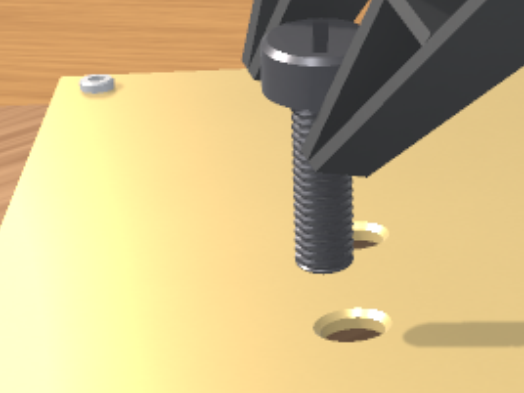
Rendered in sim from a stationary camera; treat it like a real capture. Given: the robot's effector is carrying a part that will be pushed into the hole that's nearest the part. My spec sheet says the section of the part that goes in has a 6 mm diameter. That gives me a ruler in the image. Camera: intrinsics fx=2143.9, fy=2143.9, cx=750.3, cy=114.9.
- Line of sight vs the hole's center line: 65 degrees
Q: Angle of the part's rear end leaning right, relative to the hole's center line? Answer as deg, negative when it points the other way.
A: +2
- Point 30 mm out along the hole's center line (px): [336, 51]
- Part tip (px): [324, 261]
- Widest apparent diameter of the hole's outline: 65 px
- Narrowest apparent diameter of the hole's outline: 27 px
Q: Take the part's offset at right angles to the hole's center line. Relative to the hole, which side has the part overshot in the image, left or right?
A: Left
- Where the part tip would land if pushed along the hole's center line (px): [329, 338]
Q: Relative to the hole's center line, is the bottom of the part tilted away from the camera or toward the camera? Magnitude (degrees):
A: Away, 5 degrees
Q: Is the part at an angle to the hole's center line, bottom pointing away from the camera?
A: Yes
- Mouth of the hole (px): [352, 324]
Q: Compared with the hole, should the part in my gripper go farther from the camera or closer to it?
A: It should go farther from the camera.
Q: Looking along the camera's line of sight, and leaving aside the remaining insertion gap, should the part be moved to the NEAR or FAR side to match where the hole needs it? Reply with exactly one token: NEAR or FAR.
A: FAR
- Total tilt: 5 degrees
